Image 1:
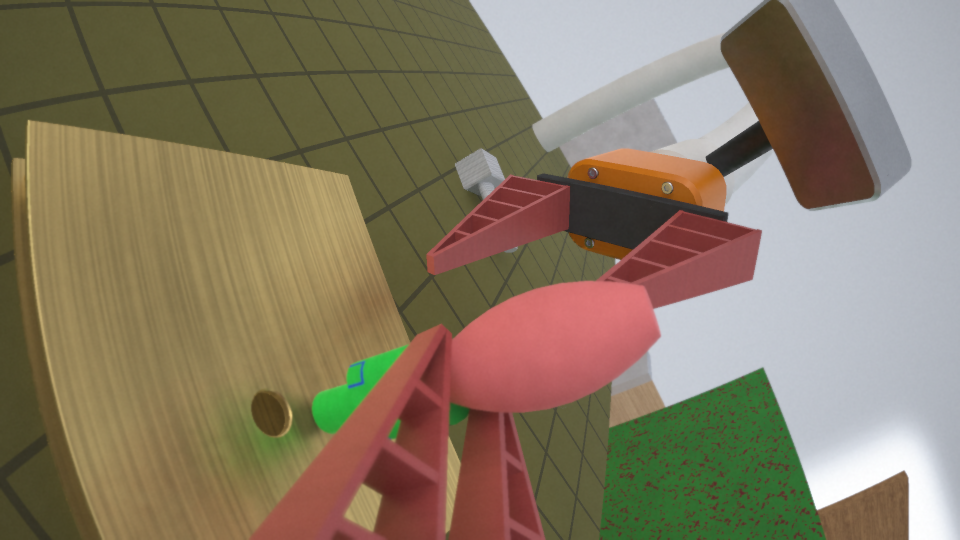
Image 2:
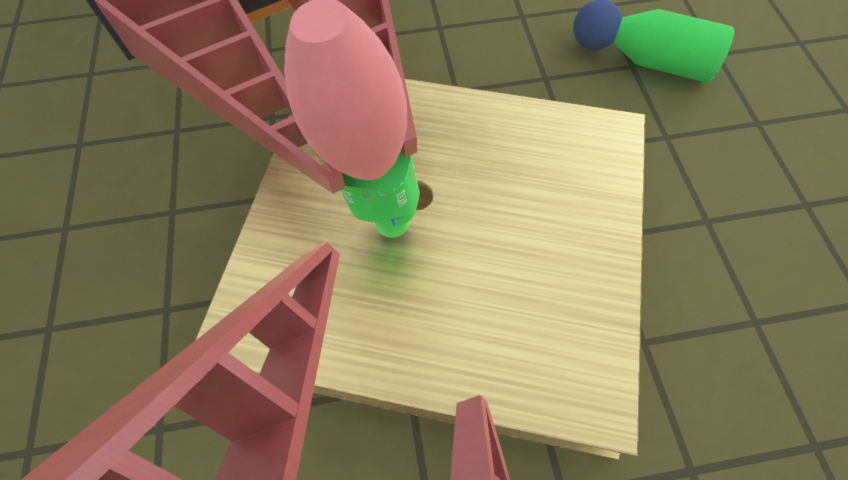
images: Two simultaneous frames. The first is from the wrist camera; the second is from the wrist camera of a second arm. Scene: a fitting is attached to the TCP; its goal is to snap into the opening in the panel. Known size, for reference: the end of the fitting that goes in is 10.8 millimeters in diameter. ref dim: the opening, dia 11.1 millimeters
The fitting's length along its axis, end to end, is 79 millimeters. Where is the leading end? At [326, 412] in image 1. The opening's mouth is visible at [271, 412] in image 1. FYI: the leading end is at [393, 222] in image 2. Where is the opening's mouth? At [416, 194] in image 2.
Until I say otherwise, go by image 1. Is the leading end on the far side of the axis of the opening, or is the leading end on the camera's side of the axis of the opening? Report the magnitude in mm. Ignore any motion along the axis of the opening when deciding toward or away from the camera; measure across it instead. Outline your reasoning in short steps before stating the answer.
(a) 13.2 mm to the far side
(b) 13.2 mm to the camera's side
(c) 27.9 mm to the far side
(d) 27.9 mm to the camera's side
Image 1: leading end at [326, 412], opening at [271, 412]
Image 2: leading end at [393, 222], opening at [416, 194]
Let g be the gap along the axis, d the offset away from image 1's camera, and s the offset downward in image 1
s ≈ 4.8 mm
In image 1 it looks 12.6 mm out along the axis: 0.62 g + 0.79 d - 0.03 s = 12.6
In image 2 it looks -8.1 mm out along the axis: 0.52 g - 0.83 d + 0.19 s = -8.1
Solving: g = 3.7 mm, d = 13.2 mm
So: a

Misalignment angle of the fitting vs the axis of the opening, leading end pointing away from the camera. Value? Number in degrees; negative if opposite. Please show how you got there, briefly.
If it were straight, the fitting would be seen about 44° from end-on
It's seen about 48° from end-on
Its back end leans 48 - 44 = 4° away from the camera, so its leading end points towards the camera
So: -4

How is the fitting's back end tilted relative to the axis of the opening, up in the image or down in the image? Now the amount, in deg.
4° down

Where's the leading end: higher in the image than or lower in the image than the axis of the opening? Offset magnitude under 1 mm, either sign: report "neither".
lower

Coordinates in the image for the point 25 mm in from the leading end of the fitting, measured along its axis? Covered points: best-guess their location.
[408, 390]

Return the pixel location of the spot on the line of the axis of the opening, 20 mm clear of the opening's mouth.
[326, 390]

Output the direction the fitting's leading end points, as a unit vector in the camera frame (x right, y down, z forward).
[-0.87, 0.35, 0.34]

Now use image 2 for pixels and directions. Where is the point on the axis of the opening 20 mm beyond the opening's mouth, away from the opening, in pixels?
[414, 159]

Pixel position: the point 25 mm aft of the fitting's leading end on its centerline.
[378, 182]

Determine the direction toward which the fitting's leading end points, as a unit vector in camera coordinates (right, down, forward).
[0.10, 0.39, 0.91]

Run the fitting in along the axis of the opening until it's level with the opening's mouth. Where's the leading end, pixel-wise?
[393, 228]

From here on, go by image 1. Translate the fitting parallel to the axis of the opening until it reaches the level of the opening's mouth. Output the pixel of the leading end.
[317, 416]

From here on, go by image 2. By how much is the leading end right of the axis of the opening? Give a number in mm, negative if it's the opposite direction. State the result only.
-8.1

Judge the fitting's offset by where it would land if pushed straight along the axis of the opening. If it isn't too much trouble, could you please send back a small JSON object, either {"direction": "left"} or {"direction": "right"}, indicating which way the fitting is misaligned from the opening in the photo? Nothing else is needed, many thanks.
{"direction": "left"}
